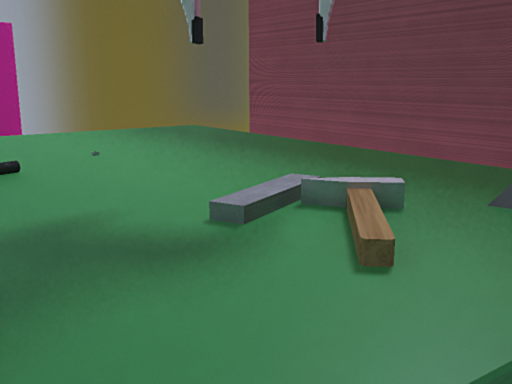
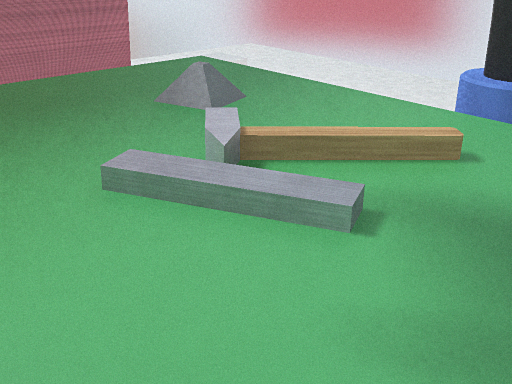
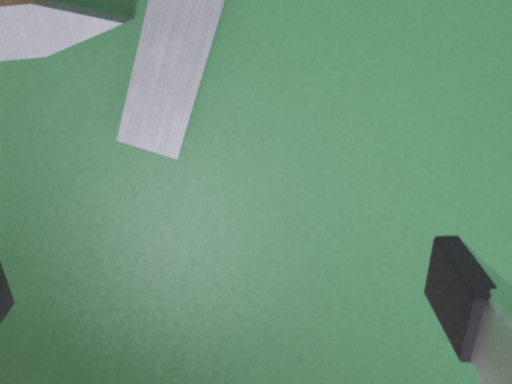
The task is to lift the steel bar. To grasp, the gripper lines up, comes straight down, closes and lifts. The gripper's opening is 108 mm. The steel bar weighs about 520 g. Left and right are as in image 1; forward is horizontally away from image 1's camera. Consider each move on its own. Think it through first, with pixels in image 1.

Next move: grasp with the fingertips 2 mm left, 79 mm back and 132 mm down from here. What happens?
Open fingertips: (193, 198) and (321, 203)
Their height above the table: 8 mm
Way in: clear.
The fingers overlap it by 6 mm from their tips.
Width at the pads: 39 mm
Once gripped, the pads press on it about 15° from head-on.
Weight: about 520 g
Center of mass: (271, 195), 29 mm horizontally from the middle of where it's gripped
That's more twist than the pads can resist.
Answer: It swings in the fingers, since they grip too far from its center of mass.

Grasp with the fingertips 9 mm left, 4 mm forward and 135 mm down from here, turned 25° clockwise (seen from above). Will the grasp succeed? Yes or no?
Open fingertips: (206, 180) and (296, 191)
Their height above the table: 5 mm
Way in: a finger hits the steel bar at (306, 181).
Answer: No

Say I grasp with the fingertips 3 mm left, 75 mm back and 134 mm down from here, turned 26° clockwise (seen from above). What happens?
Open fingertips: (206, 194) and (311, 210)
Their height above the table: 6 mm
Way in: clear.
The fingers overlap it by 8 mm from their tips.
Width at the pads: 32 mm
Once gripped, the pads press on it about 5° from head-on.
Weight: about 520 g
Center of mass: (271, 195), 26 mm horizontally from the middle of where it's gripped
The pads can hold that.
Answer: It's held firmly, and lifts cleanly.

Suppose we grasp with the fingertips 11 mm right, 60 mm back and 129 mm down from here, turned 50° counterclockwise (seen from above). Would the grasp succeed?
Open fingertips: (220, 202) and (313, 184)
Their height above the table: 11 mm
Way in: a finger hits the steel bar at (221, 201).
Answer: No
